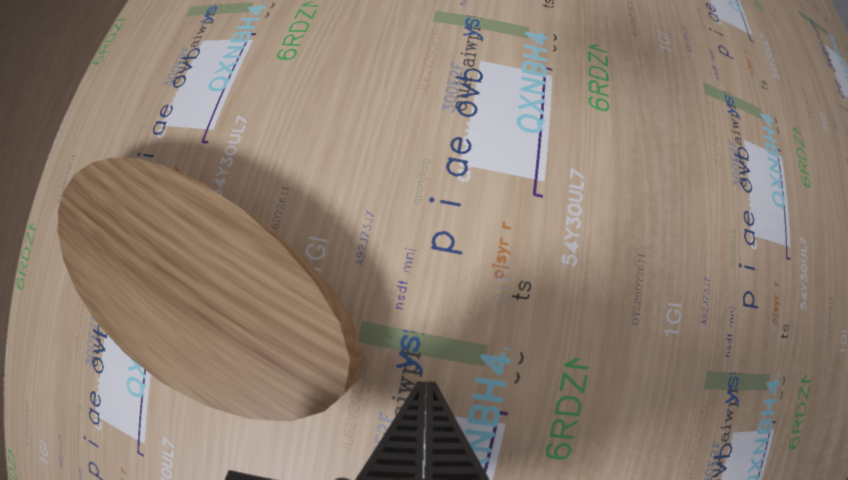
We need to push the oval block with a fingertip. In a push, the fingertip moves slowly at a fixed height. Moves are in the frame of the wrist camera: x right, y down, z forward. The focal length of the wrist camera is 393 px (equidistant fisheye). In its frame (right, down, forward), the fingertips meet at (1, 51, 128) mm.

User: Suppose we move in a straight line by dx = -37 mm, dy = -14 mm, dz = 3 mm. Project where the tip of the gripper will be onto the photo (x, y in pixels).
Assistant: (321, 344)

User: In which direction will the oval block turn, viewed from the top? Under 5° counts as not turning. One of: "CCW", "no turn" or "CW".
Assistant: no turn
